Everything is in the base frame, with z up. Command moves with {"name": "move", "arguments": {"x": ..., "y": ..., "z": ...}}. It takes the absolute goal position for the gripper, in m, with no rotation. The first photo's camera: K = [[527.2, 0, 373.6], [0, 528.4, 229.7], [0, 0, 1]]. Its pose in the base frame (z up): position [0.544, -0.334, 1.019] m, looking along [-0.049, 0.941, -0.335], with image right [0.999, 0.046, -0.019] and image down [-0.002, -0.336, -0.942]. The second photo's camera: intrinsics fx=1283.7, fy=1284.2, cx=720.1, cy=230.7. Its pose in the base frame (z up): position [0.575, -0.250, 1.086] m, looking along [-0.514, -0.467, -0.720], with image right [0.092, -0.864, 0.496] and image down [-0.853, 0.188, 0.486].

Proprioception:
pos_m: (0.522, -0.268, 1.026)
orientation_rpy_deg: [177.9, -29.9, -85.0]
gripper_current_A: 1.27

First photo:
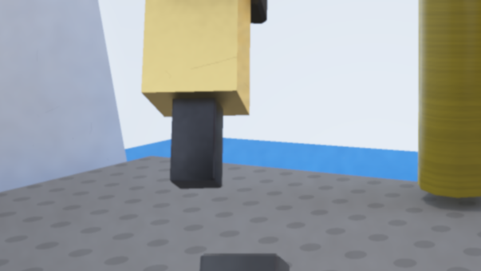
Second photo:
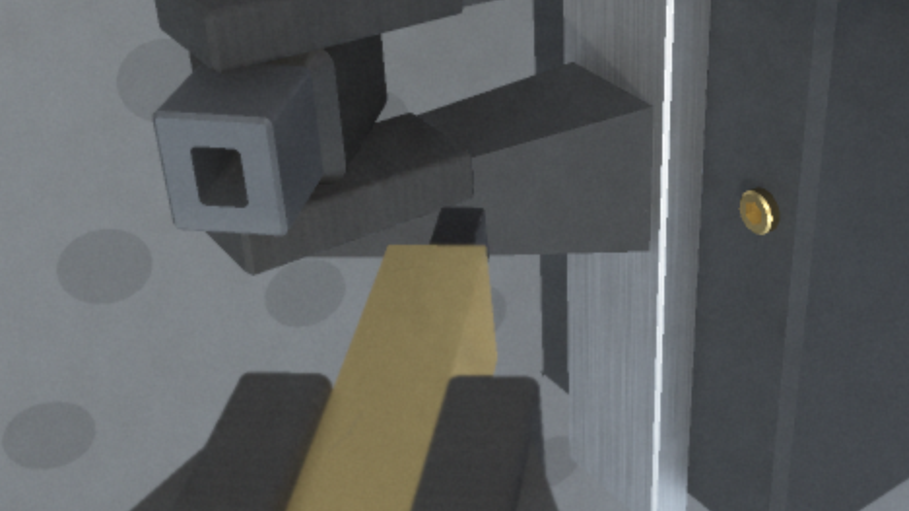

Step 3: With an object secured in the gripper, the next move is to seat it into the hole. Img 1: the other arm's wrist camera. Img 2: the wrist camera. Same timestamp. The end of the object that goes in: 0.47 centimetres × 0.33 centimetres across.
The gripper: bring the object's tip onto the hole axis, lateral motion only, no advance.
{"name": "move", "arguments": {"x": 0.522, "y": -0.250, "z": 1.015}}
